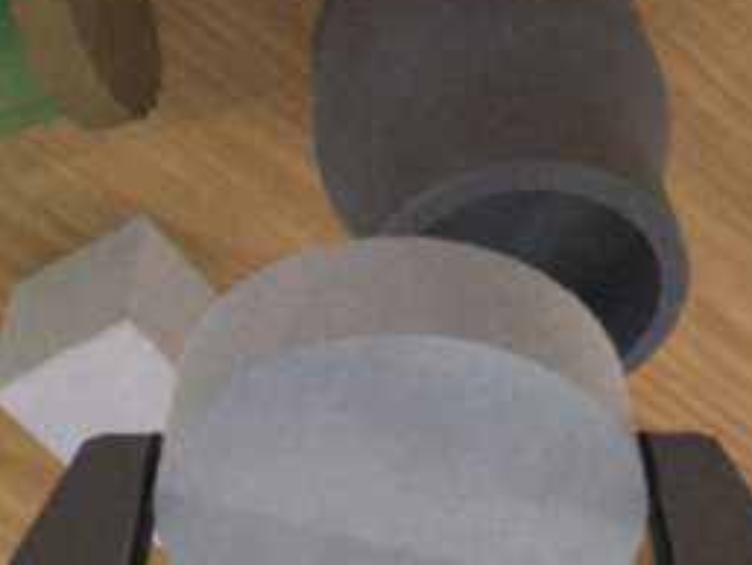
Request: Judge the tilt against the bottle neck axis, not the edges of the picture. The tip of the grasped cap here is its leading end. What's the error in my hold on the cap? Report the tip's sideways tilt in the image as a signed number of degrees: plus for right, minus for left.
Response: 3°

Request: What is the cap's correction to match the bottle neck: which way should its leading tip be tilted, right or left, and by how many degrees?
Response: Left, 3 degrees

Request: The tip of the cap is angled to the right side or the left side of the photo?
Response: It is angled to the right side.

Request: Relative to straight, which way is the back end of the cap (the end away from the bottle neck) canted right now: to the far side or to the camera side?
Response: Camera side

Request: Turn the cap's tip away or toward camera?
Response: toward

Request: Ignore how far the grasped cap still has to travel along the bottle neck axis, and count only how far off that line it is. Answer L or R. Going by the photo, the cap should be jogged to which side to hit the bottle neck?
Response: R

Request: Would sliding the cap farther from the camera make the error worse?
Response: No

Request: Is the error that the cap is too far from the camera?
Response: No
